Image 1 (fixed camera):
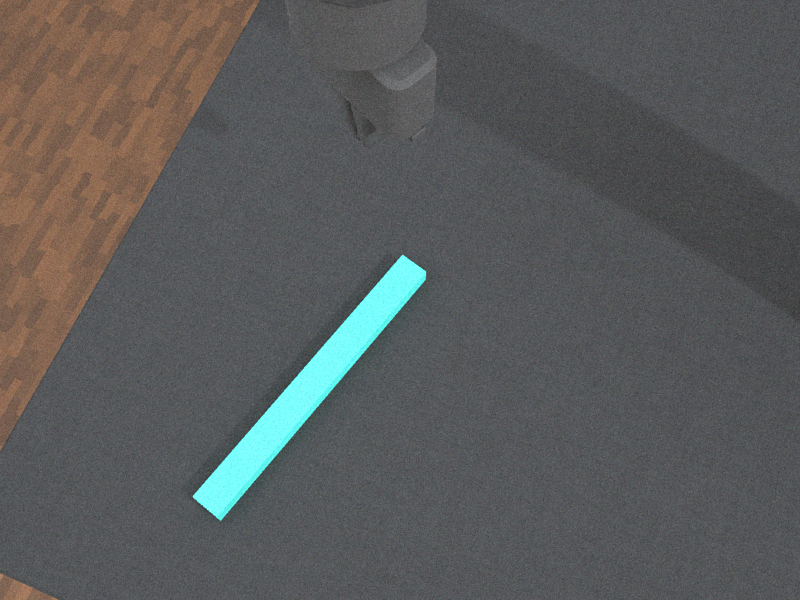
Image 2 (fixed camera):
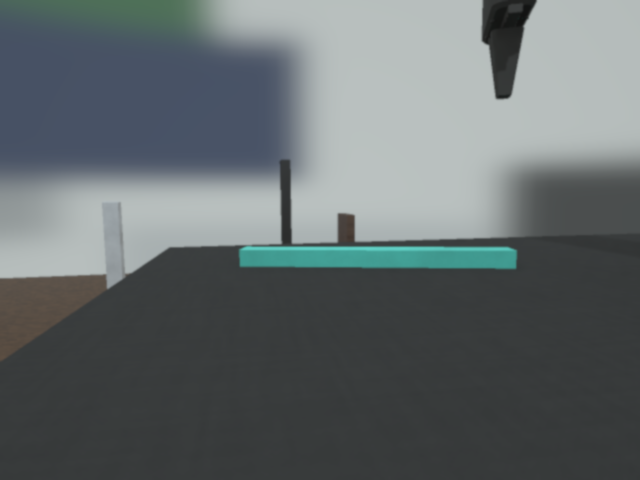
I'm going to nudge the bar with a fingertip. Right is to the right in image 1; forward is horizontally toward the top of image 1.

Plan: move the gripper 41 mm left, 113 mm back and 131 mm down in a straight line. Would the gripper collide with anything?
Yes
